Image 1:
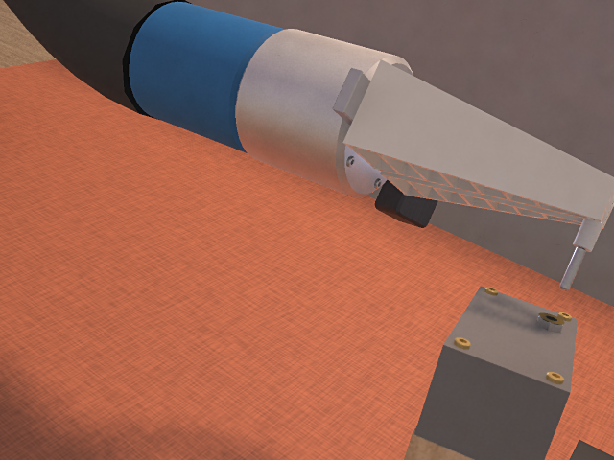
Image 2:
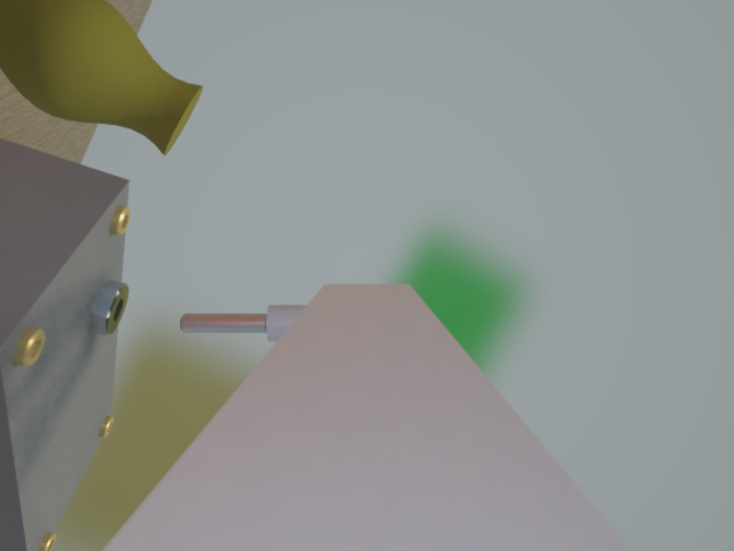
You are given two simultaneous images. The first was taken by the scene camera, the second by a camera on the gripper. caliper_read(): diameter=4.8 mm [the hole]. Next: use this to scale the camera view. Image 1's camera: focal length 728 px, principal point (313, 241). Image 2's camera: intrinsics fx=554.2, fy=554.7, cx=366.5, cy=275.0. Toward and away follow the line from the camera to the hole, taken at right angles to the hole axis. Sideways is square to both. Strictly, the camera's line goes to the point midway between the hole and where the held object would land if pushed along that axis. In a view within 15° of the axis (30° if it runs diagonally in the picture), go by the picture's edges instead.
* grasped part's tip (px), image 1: (563, 289)
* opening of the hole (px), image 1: (551, 318)
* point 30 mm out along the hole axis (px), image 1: (576, 248)
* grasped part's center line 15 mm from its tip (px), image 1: (578, 254)
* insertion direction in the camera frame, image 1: [-0.24, 0.93, 0.28]
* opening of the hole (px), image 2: (118, 309)
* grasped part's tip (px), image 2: (182, 323)
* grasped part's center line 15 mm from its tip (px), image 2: (255, 323)
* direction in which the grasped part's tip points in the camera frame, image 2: [-1.00, 0.00, 0.00]
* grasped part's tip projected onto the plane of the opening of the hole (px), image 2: (119, 305)
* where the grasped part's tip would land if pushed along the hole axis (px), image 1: (552, 318)

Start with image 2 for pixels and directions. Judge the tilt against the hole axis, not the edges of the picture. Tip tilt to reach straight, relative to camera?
12° toward the camera.

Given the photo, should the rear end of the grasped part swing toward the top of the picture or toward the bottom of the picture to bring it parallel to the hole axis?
down

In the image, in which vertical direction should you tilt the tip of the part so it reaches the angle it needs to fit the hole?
Up

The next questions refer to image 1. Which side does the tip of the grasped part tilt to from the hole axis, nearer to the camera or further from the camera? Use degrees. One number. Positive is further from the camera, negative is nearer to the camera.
-20

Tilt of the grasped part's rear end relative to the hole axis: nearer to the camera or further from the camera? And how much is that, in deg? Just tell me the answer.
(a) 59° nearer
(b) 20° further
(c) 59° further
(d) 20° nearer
b

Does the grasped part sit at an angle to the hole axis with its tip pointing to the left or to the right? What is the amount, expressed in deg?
4° left
